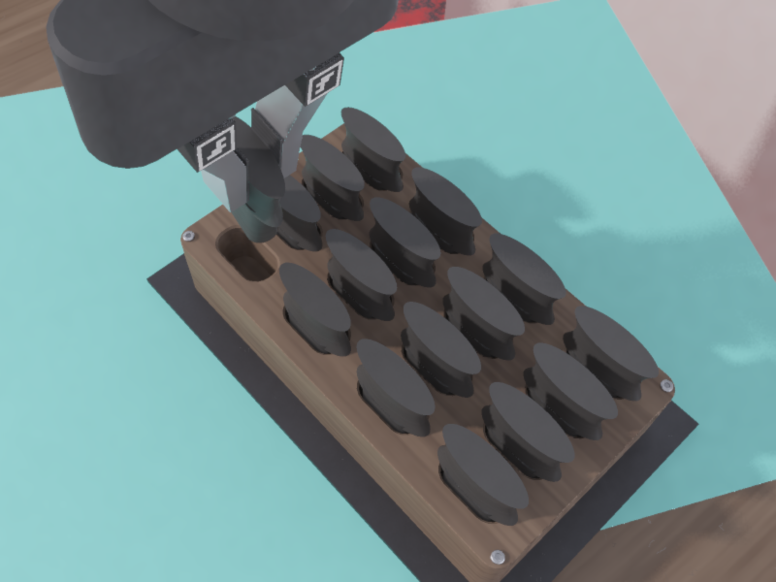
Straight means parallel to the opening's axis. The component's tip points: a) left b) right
a

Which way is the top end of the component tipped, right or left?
It's tipped right.

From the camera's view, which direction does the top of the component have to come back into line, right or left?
Left

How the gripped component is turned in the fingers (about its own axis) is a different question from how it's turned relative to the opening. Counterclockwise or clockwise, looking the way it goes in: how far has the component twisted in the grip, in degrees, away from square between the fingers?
clockwise, 7 degrees

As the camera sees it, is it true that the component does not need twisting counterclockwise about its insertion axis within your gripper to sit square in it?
No

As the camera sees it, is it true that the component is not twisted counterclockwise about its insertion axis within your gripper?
Yes

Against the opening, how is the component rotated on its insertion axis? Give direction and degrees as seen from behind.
Clockwise 8°

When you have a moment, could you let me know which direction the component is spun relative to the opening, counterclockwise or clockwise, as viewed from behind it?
Clockwise

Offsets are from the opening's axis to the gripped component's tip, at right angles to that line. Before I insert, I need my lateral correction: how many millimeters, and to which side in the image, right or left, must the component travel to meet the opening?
5.1 mm, left

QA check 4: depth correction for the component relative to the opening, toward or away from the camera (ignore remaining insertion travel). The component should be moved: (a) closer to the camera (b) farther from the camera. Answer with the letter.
a

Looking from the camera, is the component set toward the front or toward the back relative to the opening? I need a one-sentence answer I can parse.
It is set toward the back.

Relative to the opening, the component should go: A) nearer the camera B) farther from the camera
A

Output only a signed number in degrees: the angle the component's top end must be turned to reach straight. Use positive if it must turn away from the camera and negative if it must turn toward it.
9
